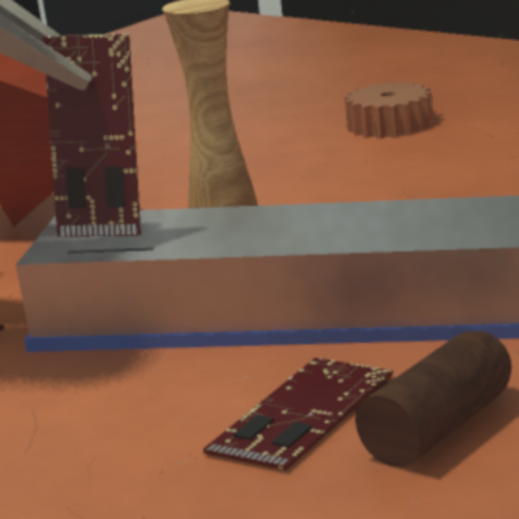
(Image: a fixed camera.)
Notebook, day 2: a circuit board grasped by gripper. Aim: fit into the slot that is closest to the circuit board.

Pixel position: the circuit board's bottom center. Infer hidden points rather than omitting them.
(99, 236)
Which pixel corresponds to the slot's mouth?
(110, 250)
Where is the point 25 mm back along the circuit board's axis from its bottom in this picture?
(94, 164)
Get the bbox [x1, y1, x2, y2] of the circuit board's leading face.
[57, 235, 141, 237]
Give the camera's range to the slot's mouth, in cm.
56.1 cm
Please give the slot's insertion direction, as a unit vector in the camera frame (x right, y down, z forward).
[0.08, 0.88, 0.47]
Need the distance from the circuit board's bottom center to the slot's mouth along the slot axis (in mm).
5.4
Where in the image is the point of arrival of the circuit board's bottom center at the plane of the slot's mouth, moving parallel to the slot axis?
(101, 250)
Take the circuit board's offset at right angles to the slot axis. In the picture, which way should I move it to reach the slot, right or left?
right
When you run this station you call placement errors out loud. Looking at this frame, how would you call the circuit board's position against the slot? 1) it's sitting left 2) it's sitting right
1
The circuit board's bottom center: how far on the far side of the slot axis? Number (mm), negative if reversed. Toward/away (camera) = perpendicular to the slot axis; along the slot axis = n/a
1.5
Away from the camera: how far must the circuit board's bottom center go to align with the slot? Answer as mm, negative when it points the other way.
-1.5
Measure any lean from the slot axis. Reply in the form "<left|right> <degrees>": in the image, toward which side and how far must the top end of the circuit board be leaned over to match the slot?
left 6
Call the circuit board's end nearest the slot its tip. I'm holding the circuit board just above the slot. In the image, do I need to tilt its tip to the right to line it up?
Yes
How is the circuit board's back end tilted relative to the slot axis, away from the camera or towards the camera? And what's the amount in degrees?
15 deg away
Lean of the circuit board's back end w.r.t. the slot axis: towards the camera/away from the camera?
away
